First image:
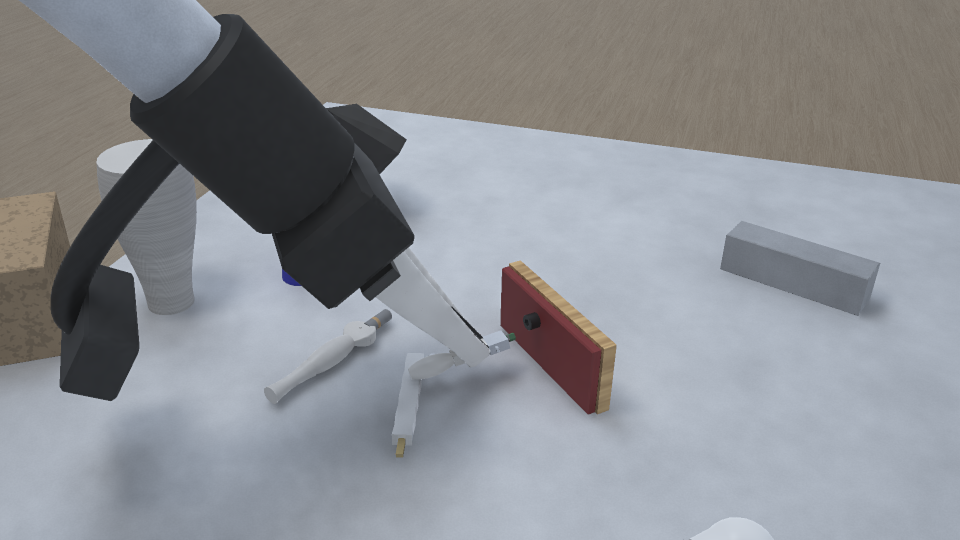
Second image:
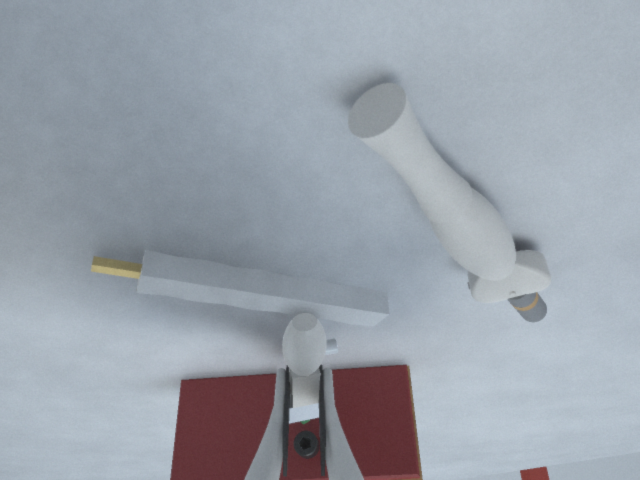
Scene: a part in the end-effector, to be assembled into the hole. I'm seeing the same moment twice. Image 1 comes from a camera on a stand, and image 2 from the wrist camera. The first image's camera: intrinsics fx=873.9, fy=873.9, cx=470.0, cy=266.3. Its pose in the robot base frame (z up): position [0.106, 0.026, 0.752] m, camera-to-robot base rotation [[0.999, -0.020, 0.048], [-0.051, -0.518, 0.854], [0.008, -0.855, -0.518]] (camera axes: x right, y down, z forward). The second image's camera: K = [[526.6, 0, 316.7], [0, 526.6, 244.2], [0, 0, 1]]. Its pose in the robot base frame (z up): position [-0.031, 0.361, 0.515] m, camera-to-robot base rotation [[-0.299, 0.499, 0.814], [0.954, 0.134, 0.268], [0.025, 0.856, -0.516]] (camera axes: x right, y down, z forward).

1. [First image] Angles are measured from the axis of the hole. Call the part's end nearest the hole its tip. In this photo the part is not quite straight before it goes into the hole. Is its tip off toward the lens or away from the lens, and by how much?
Toward the lens, 14°
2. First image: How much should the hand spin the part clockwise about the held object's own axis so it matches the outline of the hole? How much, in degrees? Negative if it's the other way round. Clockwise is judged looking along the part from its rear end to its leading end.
12
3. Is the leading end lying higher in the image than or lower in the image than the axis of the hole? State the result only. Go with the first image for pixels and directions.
lower
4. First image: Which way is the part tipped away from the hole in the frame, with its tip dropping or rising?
rising
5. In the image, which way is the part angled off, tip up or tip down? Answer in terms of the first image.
Tip up
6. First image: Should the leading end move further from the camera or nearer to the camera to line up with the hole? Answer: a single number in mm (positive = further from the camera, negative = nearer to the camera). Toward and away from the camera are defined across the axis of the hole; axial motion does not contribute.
-5.0
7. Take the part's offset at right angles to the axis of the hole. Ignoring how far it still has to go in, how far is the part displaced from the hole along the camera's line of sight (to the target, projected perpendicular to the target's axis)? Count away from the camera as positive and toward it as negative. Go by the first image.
+5.0 mm
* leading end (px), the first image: (514, 335)
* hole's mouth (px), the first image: (526, 322)
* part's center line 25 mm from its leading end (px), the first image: (472, 351)
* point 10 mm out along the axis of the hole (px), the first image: (511, 327)
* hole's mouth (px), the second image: (305, 442)
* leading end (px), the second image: (304, 418)
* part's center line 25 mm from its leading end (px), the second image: (304, 385)
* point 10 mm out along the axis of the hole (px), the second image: (300, 437)
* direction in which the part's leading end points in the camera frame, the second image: [-0.02, 0.67, 0.74]
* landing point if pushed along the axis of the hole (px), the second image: (307, 423)
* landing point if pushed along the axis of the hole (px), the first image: (525, 332)
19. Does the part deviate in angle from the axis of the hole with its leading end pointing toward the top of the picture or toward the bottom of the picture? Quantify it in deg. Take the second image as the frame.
11° down
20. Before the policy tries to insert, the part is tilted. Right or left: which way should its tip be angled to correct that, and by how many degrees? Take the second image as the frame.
Right, 9 degrees
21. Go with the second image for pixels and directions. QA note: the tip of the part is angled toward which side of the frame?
Left
